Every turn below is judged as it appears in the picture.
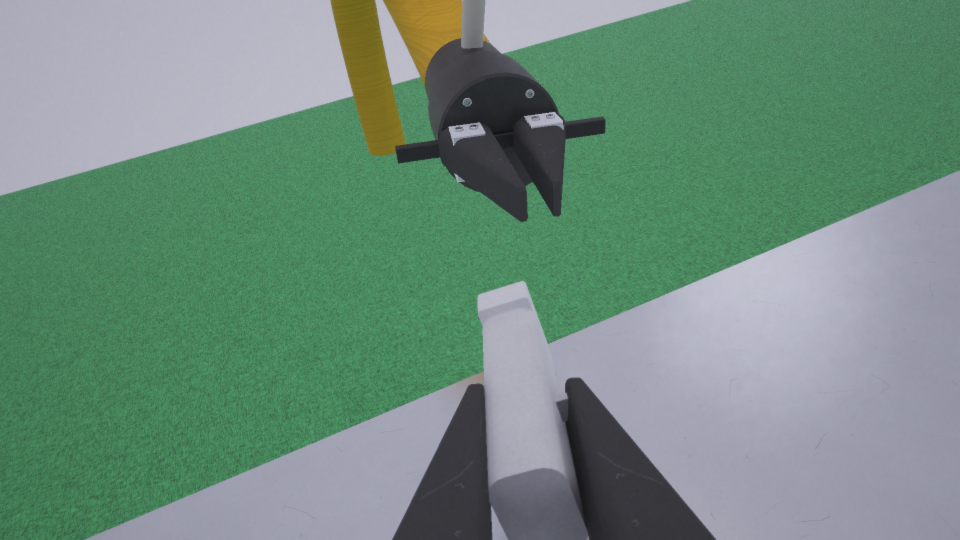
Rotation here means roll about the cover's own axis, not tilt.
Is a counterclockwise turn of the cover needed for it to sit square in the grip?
no
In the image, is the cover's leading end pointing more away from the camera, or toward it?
away
